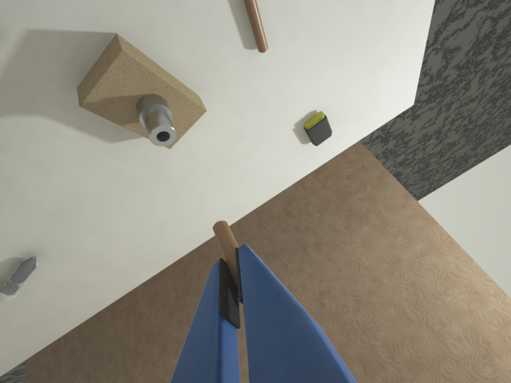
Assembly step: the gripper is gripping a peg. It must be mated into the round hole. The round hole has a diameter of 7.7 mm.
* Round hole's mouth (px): (163, 136)
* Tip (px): (219, 223)
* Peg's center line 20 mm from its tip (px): (235, 261)
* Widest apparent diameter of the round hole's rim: 14 px
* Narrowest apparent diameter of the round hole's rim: 10 px
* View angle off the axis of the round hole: 41°
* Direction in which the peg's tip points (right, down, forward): [-0.42, -0.74, 0.52]
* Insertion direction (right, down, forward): [-0.42, -0.75, 0.51]
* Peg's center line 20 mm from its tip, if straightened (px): (235, 261)
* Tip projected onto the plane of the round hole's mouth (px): (180, 134)
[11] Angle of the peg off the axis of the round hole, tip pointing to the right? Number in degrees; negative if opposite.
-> 0
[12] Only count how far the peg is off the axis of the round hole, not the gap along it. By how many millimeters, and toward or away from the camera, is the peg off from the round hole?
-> 2.8 mm away from the camera.
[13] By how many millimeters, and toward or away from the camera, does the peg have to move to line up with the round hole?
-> 2.8 mm toward the camera.
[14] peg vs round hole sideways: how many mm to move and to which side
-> 9.5 mm, left
